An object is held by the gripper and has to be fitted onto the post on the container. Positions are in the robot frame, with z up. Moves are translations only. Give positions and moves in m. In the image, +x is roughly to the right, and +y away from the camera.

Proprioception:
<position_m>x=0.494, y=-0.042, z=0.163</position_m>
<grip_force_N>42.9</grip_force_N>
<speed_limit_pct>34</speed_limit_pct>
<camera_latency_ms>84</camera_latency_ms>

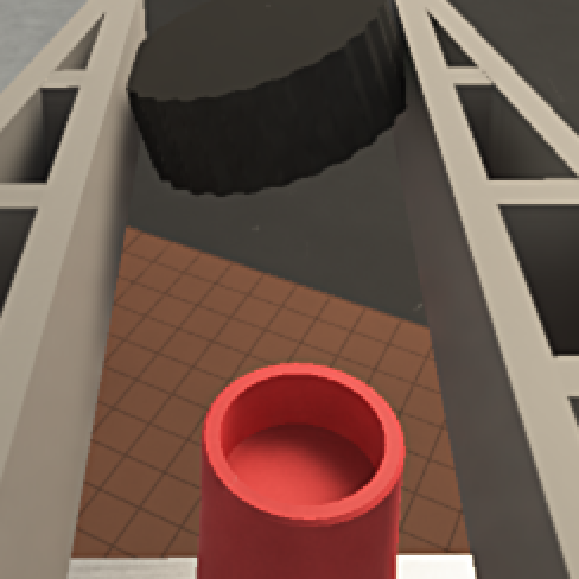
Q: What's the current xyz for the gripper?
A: x=0.494, y=-0.042, z=0.163
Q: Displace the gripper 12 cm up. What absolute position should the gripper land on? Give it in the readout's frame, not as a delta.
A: x=0.494, y=-0.042, z=0.283
